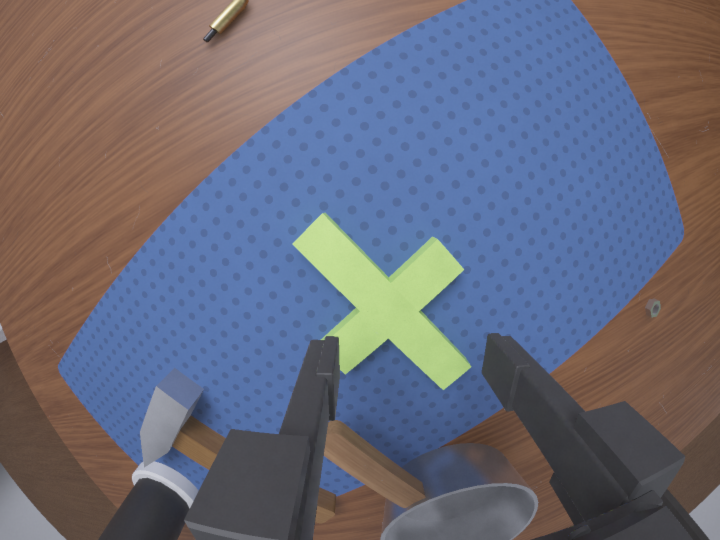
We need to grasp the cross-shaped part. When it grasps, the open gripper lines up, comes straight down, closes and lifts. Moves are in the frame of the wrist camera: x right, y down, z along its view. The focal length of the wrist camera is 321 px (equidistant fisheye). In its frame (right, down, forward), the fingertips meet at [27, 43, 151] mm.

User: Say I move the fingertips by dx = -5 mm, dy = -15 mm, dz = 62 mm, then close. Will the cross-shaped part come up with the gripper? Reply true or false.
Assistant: true

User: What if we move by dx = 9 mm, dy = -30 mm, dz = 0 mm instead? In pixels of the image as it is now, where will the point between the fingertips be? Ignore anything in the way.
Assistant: [434, 296]

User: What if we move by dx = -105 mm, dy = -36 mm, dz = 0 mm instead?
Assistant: [207, 282]

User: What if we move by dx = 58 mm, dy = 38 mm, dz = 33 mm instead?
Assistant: [491, 395]

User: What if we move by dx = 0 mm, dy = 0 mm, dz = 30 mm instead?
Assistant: [406, 343]

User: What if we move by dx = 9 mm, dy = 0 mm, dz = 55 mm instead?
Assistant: [413, 334]

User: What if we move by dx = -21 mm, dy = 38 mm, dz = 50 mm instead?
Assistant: [369, 392]

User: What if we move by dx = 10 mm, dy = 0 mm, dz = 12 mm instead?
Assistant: [429, 350]
